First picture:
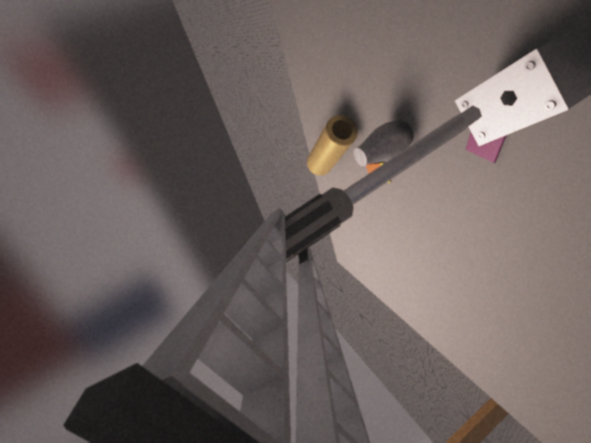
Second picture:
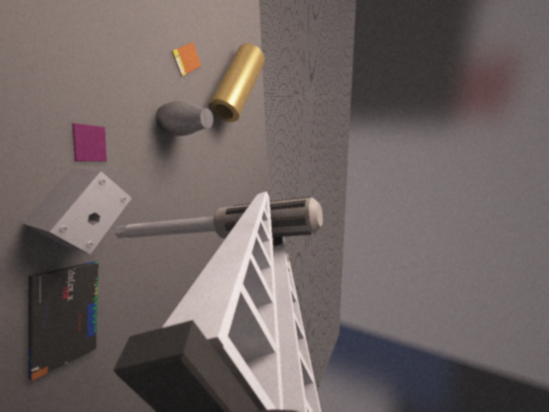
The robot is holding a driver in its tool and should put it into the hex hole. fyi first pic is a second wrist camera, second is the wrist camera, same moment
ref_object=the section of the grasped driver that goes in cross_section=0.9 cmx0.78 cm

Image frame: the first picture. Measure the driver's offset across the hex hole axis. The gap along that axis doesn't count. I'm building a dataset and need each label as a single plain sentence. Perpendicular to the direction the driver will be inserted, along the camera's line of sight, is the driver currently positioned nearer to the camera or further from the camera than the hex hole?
It is positioned nearer to the camera.
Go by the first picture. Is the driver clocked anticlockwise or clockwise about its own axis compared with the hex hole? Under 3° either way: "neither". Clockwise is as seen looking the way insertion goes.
clockwise
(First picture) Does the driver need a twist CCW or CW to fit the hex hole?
It needs a 19° twist CCW.
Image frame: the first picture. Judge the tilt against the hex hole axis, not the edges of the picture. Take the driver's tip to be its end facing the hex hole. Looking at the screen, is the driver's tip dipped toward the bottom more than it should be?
No
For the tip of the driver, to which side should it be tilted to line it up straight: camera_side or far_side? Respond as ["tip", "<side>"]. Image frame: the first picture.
["tip", "far_side"]
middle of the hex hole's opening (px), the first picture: x=508, y=98
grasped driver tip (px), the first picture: x=475, y=112
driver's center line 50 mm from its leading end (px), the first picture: x=396, y=165
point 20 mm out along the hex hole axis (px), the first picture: x=484, y=112
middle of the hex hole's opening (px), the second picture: x=94, y=218
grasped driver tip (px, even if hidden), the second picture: x=119, y=232
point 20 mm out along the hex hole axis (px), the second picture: x=111, y=222
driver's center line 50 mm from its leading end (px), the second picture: x=176, y=227
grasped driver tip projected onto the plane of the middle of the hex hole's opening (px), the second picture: x=93, y=225
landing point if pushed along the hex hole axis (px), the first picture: x=513, y=90
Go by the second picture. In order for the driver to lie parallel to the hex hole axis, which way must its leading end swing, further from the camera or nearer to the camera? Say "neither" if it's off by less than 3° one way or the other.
neither
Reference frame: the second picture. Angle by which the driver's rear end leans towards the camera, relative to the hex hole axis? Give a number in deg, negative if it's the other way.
0
